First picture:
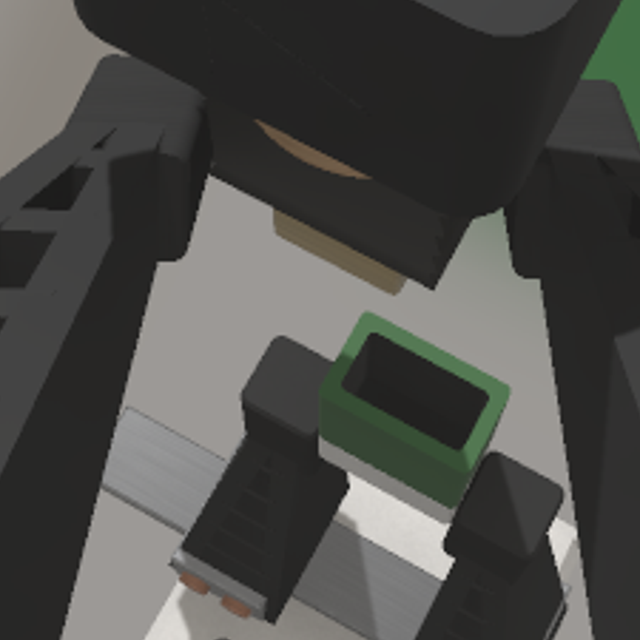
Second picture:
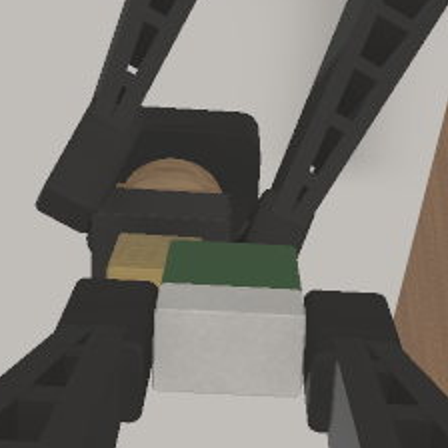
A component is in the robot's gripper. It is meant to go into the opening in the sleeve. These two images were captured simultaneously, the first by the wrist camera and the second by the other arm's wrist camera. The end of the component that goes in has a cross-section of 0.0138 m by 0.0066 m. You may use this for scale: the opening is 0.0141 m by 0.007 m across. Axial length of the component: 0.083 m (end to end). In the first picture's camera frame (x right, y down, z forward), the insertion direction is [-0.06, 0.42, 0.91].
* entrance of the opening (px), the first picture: (415, 390)
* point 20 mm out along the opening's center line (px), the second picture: (232, 239)
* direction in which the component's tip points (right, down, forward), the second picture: [0.00, 0.30, -0.96]
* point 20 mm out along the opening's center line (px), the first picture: (426, 336)
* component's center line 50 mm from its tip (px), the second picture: (170, 207)
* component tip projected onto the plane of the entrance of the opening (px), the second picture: (145, 319)
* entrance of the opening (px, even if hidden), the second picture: (230, 278)
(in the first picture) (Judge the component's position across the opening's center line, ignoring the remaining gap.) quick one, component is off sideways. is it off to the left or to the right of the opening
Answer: to the left
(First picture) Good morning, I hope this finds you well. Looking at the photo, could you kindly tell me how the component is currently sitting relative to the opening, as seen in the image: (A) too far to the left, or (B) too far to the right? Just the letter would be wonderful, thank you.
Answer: A
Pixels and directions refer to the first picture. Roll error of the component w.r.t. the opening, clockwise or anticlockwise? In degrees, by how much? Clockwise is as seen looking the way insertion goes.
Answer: 0 degrees
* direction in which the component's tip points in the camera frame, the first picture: [-0.06, 0.42, 0.91]
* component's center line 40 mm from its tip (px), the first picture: (358, 67)
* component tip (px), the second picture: (152, 288)
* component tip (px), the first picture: (350, 238)
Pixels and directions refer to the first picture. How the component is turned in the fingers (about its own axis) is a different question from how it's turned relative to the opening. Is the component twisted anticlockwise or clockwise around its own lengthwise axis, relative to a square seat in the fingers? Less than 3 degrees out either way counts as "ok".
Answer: clockwise
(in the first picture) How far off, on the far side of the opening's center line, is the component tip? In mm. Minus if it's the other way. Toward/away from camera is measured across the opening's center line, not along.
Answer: 10.7
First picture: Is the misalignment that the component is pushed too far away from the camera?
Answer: Yes
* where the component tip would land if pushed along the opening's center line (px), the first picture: (348, 282)
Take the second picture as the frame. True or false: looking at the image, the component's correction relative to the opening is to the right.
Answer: True
